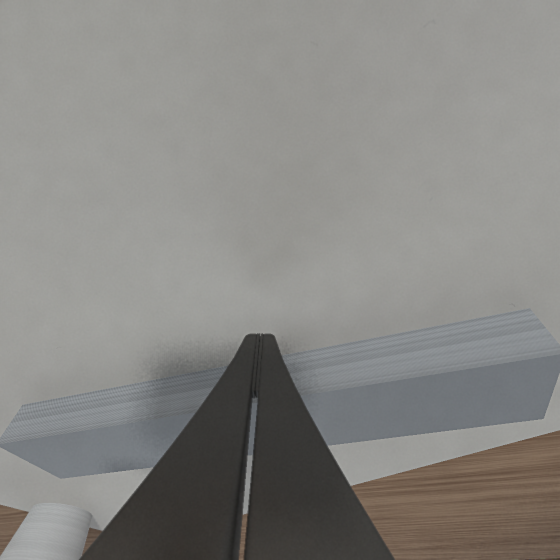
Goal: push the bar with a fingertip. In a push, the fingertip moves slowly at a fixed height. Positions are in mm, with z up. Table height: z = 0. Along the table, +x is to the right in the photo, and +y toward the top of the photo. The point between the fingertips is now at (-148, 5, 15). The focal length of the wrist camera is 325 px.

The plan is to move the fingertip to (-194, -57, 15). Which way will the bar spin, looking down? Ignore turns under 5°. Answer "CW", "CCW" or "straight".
CCW

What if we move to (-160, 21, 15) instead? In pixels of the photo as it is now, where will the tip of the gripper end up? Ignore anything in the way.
(220, 299)
